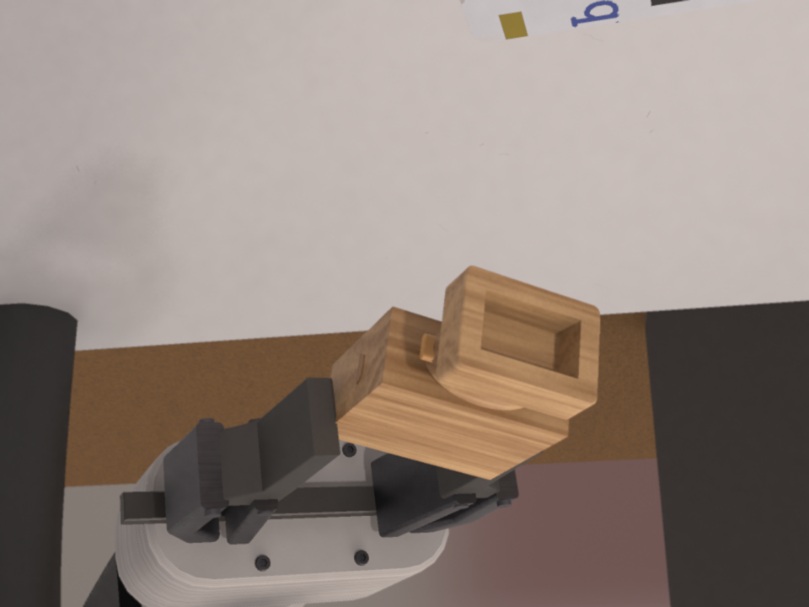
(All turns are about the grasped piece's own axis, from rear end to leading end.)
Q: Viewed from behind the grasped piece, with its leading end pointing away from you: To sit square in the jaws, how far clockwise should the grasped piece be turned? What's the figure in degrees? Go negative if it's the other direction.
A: +15.1
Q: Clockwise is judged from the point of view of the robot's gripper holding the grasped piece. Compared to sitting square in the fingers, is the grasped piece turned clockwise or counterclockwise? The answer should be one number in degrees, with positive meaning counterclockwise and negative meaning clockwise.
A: +15.1
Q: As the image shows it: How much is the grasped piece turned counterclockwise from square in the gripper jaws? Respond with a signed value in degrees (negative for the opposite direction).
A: -15.1
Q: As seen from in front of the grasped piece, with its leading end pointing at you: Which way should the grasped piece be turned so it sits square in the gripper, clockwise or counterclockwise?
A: Counterclockwise
